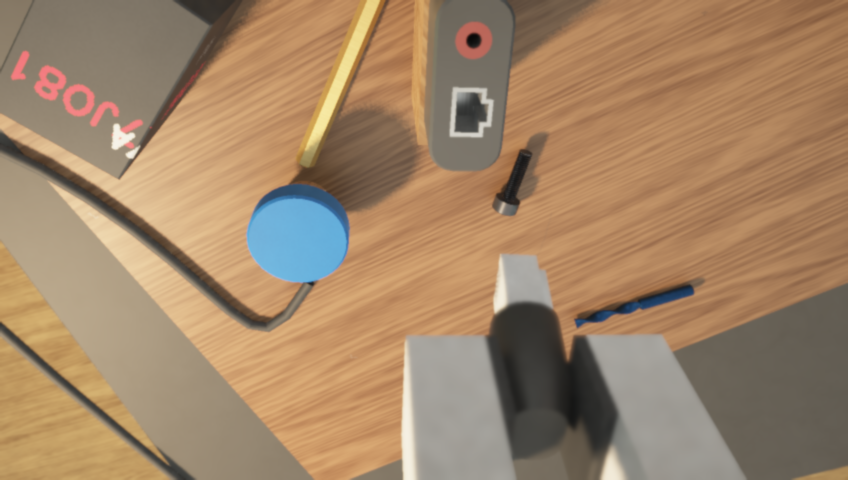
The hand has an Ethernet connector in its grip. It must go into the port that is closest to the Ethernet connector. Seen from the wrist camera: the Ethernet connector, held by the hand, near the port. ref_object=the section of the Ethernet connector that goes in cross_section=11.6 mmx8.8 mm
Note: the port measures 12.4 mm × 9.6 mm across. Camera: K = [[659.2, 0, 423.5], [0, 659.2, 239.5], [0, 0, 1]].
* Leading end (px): [514, 277]
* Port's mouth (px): [468, 112]
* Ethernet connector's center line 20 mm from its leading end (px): [525, 355]
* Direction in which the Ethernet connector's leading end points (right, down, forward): [0.02, -0.60, 0.80]
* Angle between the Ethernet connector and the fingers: 7.9°
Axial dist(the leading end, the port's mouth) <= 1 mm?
No
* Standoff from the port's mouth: 80 mm
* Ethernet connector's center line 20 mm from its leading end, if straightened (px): [536, 345]
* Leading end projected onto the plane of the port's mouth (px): [465, 126]
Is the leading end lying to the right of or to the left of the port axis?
Left
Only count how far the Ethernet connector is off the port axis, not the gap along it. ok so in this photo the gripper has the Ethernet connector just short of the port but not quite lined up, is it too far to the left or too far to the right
too far to the left
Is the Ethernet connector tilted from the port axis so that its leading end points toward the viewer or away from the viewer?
Toward
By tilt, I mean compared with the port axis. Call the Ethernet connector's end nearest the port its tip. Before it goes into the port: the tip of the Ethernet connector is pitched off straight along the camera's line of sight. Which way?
Toward the lens
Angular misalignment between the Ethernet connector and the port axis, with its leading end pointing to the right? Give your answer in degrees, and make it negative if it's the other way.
6.6
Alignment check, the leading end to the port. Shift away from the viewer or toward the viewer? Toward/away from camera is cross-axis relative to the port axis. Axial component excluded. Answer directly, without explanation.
Toward
